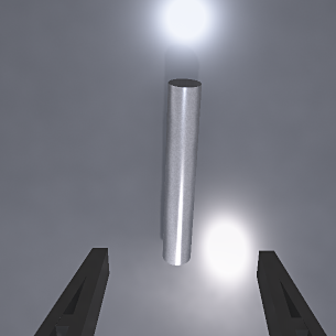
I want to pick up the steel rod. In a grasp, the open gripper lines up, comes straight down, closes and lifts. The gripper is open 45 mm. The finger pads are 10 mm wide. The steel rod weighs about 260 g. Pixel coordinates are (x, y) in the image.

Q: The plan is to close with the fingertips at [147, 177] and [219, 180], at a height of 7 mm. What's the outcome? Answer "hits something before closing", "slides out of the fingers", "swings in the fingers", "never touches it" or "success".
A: success
